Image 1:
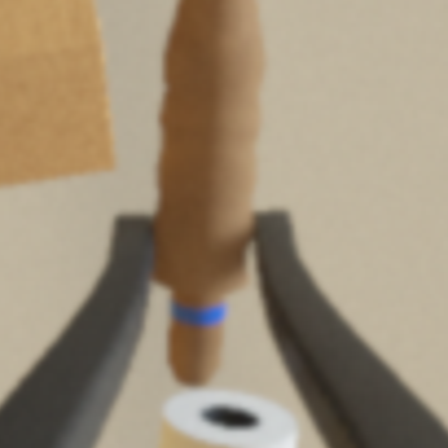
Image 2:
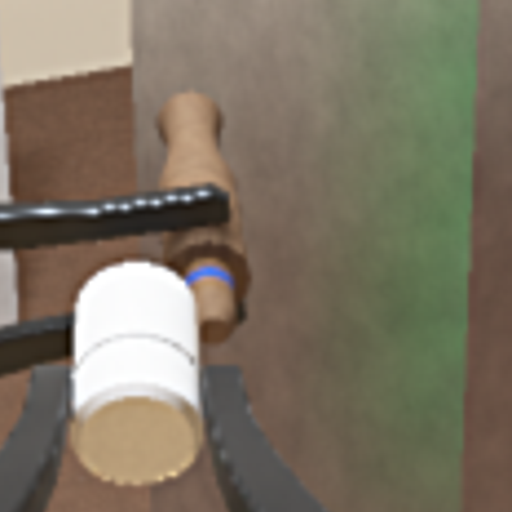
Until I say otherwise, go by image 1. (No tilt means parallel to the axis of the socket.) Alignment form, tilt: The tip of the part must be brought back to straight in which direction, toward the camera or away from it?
The tip must be brought back 2° toward the camera.
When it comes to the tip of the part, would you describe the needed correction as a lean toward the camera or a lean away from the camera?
Toward
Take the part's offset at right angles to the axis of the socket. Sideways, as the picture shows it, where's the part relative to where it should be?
Too far left
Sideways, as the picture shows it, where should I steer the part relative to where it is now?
Further right
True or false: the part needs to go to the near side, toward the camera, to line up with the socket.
True
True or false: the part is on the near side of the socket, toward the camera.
False
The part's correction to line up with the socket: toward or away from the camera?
Toward
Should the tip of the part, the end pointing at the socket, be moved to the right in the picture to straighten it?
No
